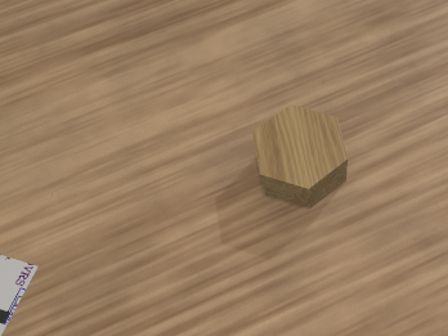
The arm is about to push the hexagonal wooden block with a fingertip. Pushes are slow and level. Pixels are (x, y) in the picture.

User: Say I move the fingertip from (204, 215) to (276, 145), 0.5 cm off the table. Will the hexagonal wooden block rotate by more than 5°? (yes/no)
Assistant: yes
